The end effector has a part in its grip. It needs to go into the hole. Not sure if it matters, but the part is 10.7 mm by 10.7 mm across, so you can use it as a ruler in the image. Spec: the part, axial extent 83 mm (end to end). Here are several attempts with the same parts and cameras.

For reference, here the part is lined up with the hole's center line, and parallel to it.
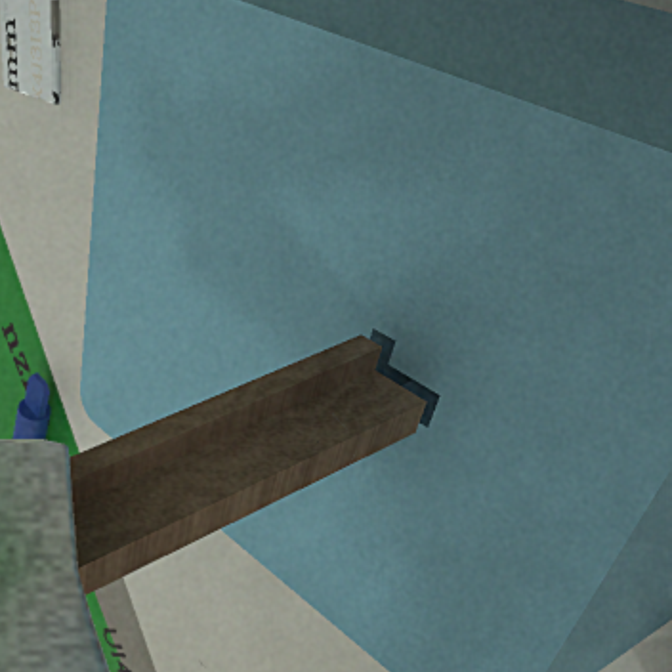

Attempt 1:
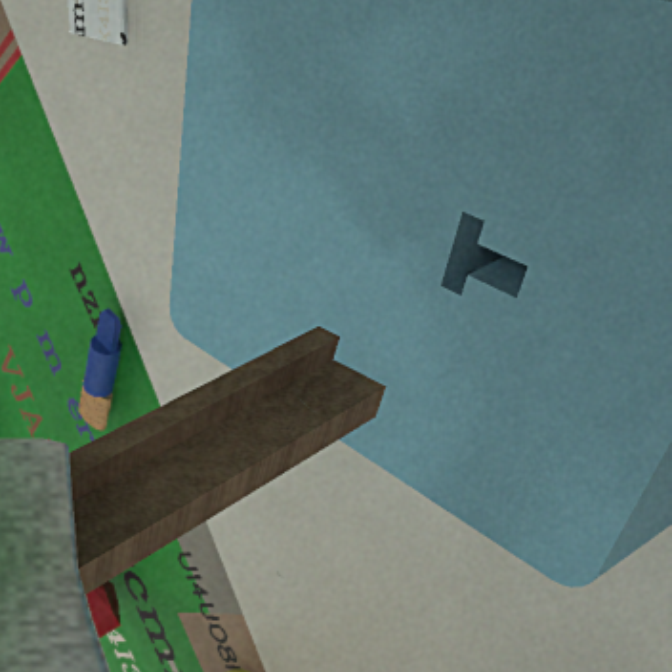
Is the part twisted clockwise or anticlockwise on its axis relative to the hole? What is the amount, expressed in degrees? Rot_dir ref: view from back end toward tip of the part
Clockwise, 0.6°

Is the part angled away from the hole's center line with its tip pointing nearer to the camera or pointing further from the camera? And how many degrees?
Further, 8.4°

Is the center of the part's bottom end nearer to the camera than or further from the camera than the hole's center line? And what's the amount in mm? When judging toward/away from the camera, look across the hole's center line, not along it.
Further, 1.5 mm

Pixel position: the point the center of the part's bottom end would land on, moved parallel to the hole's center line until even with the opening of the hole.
(493, 303)
